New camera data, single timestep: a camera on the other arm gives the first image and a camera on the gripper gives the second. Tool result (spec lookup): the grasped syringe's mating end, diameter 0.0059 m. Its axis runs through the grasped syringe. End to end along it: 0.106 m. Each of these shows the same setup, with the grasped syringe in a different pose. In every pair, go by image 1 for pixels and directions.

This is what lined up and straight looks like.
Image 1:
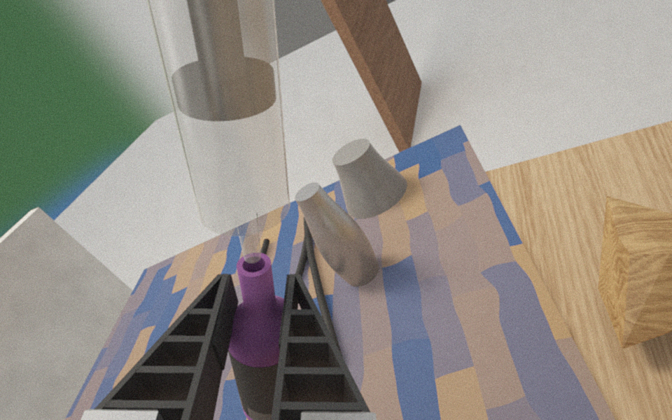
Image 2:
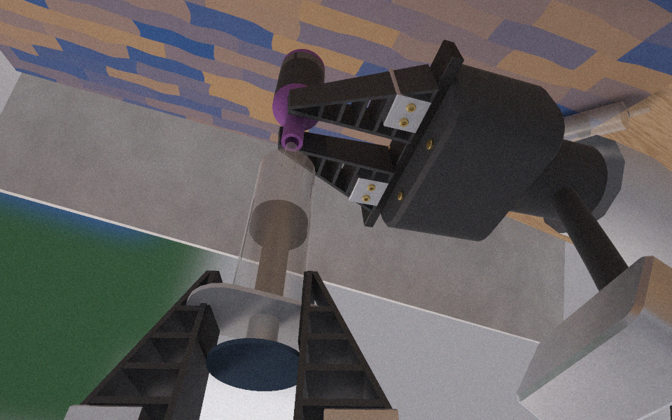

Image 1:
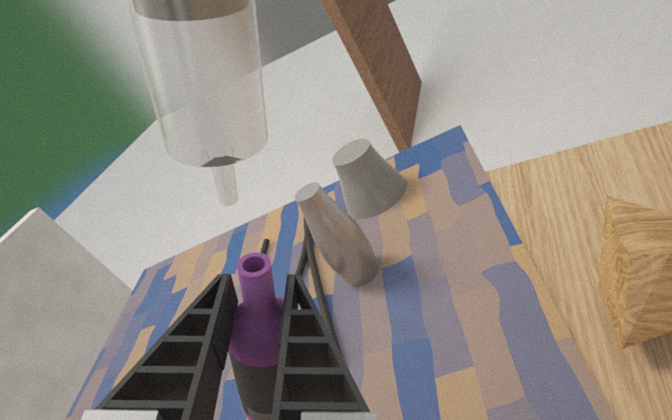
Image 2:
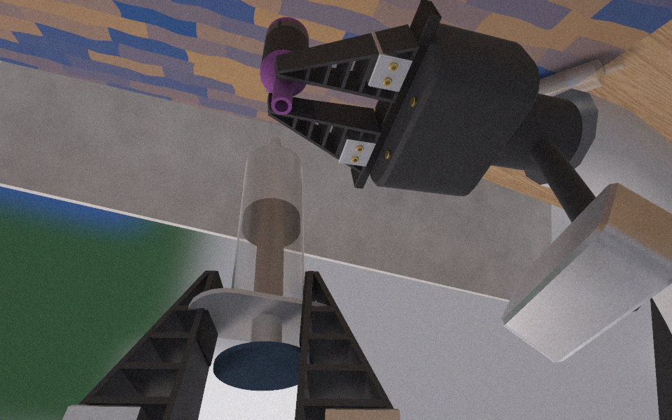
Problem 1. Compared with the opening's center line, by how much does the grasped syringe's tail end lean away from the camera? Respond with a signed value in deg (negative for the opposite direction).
-1.7
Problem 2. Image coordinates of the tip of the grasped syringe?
[228, 200]
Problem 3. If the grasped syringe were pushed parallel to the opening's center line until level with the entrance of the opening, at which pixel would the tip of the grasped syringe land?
[240, 262]
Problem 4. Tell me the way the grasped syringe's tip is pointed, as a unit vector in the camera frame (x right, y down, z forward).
[-0.01, 0.77, 0.63]
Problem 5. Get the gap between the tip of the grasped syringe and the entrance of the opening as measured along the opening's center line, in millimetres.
22

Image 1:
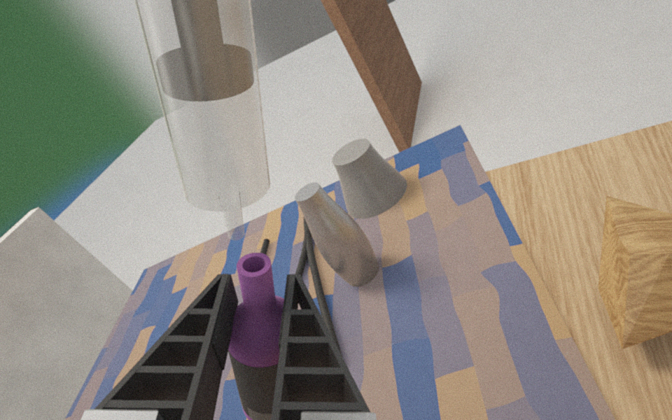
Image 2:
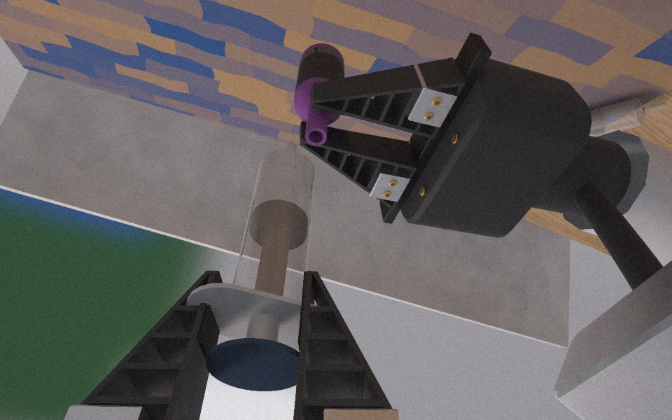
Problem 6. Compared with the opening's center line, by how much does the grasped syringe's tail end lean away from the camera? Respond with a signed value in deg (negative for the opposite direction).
0.0
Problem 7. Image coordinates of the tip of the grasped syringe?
[236, 235]
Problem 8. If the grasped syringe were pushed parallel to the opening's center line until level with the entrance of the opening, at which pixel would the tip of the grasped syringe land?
[237, 241]
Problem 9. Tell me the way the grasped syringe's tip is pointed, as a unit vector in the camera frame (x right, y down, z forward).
[0.00, 0.79, 0.61]
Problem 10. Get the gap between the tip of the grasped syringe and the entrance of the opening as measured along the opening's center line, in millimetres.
3

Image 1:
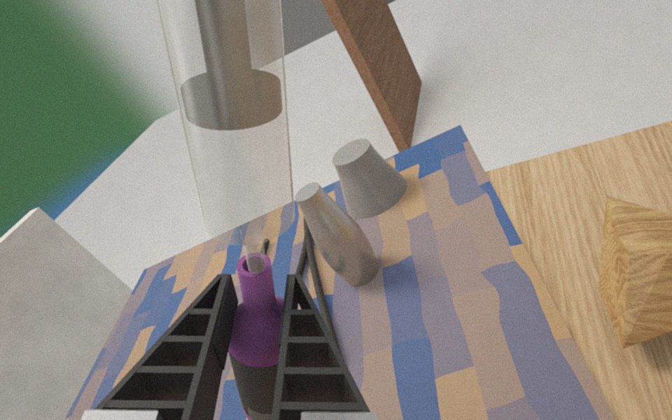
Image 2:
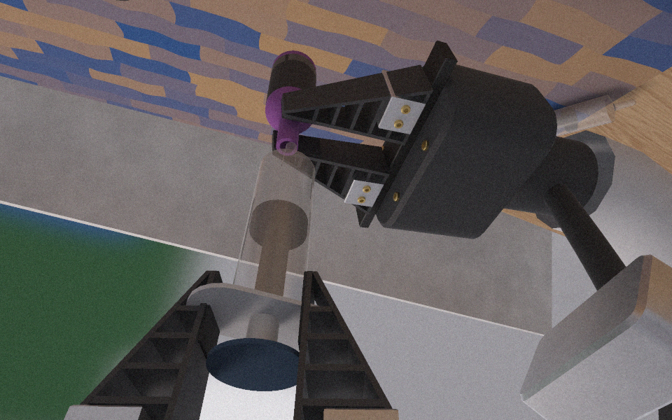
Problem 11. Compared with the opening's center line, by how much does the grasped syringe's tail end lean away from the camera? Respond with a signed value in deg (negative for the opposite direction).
2.3
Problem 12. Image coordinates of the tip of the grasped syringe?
[256, 268]
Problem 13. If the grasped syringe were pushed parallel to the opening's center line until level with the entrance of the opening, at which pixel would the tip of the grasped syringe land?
[257, 268]
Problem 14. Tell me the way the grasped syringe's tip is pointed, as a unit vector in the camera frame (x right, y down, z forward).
[0.00, 0.82, 0.58]
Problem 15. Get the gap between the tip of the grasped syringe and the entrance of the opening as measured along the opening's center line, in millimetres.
0
